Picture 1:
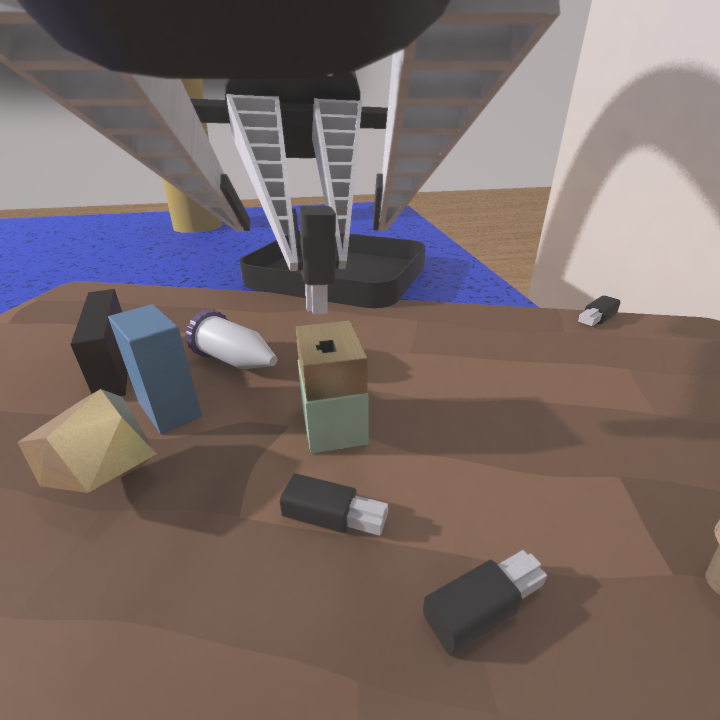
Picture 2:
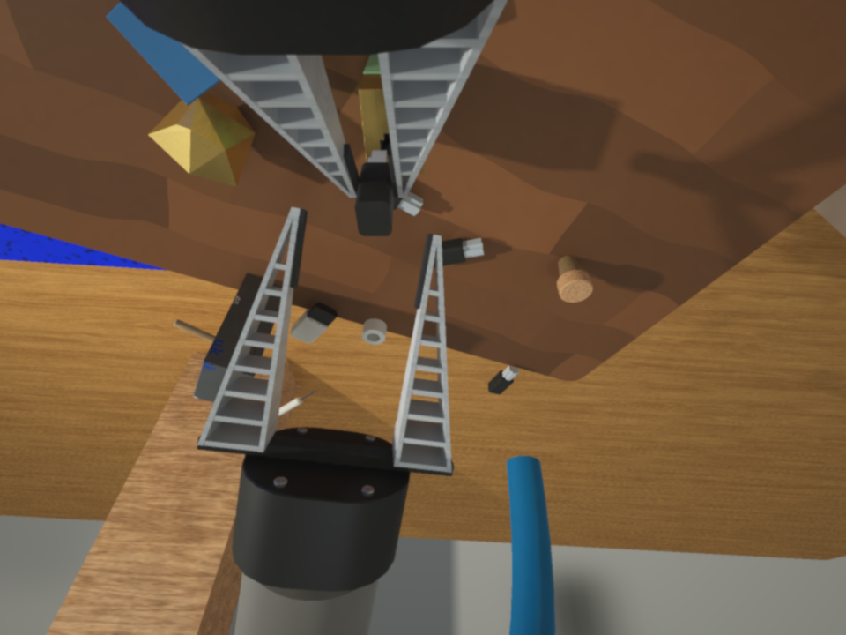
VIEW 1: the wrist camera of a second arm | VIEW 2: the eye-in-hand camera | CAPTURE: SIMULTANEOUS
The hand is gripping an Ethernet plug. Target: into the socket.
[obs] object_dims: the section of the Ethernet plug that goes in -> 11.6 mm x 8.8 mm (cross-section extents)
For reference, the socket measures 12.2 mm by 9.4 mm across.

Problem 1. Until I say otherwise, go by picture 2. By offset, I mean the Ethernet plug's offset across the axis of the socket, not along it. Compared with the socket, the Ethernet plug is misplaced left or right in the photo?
Left
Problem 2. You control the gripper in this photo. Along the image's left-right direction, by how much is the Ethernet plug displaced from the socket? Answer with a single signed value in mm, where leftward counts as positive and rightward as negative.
+4 mm
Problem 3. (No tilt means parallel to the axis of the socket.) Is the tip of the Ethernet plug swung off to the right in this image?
No.
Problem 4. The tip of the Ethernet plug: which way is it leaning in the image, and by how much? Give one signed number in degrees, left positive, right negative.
3°
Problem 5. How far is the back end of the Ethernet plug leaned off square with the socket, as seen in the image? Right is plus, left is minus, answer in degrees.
3°
